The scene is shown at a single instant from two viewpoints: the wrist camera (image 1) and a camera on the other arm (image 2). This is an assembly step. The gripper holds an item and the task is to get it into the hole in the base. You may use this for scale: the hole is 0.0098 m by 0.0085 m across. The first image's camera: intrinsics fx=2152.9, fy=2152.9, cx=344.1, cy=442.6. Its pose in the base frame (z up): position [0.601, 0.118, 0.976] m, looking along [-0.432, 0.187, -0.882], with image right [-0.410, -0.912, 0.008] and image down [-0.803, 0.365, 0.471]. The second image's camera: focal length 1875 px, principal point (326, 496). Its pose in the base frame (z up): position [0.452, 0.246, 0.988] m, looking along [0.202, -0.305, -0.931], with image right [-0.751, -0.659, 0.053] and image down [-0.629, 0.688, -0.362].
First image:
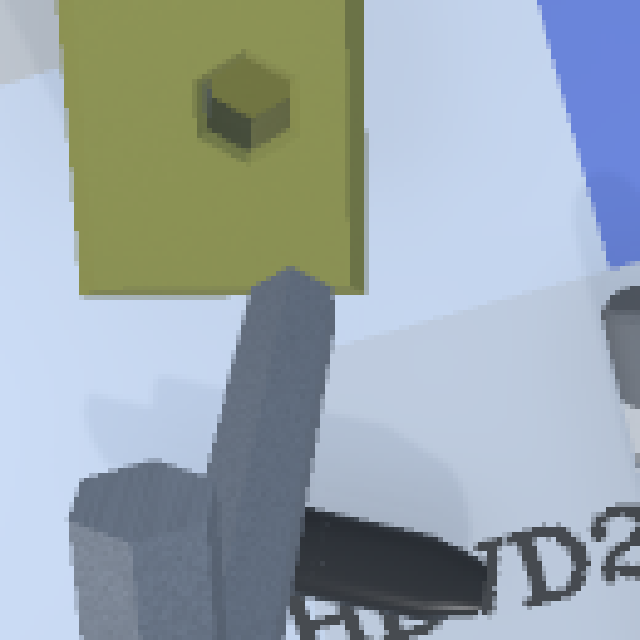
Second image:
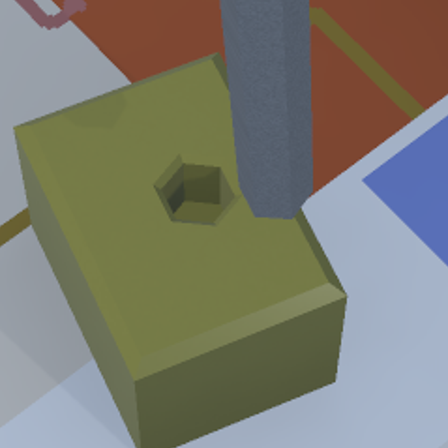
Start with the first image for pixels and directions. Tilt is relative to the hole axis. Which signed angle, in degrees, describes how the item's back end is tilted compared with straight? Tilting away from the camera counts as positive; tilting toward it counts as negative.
+3°

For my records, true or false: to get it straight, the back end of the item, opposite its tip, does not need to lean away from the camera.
True

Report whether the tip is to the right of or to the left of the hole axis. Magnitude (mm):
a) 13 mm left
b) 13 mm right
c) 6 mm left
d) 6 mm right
d

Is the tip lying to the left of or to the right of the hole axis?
right

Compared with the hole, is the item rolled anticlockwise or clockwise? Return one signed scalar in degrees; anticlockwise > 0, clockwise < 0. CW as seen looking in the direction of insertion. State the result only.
1

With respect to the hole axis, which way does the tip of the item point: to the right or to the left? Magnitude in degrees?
right, 4°

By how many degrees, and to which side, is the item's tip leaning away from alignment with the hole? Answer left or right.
4 degrees, right

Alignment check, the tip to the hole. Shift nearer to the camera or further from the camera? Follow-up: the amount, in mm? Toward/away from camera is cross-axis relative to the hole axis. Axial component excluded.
nearer, 13 mm

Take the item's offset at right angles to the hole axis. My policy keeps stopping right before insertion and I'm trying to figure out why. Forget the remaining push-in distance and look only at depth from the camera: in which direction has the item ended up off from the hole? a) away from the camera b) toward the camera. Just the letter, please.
a
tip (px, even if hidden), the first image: (293, 306)
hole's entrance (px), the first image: (247, 108)
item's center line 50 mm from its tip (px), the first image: (232, 604)
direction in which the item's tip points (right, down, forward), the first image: [0.07, -0.50, 0.86]
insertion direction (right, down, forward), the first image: [-0.01, -0.47, 0.88]
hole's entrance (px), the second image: (198, 189)
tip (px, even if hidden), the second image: (276, 190)
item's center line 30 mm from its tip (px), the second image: (268, 62)
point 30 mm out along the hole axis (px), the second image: (195, 56)
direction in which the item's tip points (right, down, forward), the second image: [0.00, 0.30, 0.95]
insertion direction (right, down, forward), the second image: [-0.05, 0.36, 0.93]
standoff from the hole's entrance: 18 mm
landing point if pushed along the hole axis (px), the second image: (272, 261)
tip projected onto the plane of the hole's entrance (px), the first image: (295, 234)
